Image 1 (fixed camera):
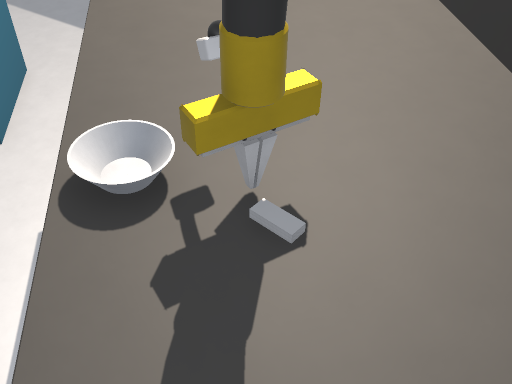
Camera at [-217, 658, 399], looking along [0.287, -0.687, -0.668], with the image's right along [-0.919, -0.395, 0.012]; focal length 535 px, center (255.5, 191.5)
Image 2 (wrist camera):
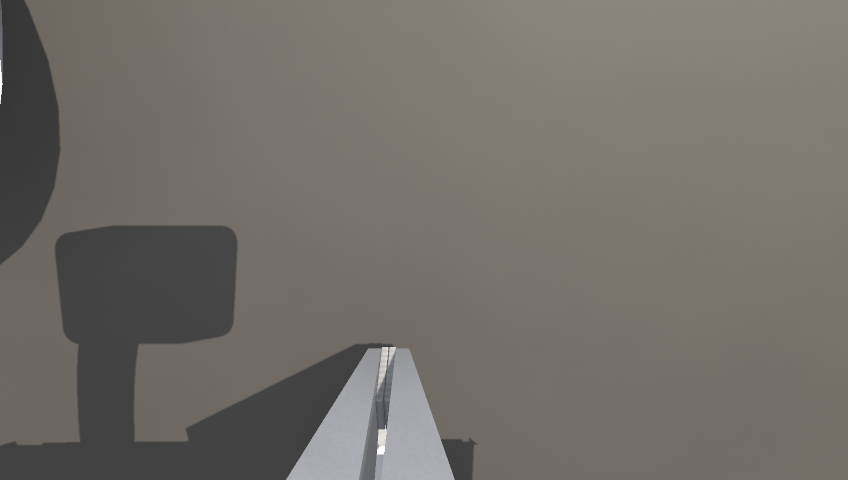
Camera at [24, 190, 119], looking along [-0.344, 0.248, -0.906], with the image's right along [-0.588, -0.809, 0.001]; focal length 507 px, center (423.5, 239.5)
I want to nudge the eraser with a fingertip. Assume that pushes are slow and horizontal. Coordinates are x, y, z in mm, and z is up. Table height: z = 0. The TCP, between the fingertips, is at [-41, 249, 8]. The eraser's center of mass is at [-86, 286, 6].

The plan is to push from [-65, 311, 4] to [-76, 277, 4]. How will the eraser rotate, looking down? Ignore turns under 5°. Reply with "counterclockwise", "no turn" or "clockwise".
clockwise
